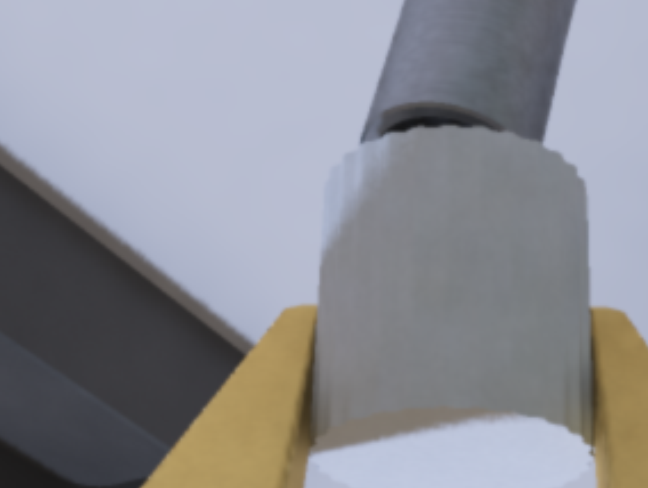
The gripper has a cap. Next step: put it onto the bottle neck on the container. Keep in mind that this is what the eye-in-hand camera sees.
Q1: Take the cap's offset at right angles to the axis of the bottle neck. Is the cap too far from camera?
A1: No
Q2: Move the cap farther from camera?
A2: Yes
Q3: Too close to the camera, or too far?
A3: Too close.
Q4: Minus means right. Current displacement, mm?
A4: -2 mm
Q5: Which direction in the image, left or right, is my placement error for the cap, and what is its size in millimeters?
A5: Right, 2 mm
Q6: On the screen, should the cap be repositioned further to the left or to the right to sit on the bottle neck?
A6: It should be repositioned further to the left.
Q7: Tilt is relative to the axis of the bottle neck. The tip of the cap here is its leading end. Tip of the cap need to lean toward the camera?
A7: No
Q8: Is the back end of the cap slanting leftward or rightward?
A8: It slants rightward.
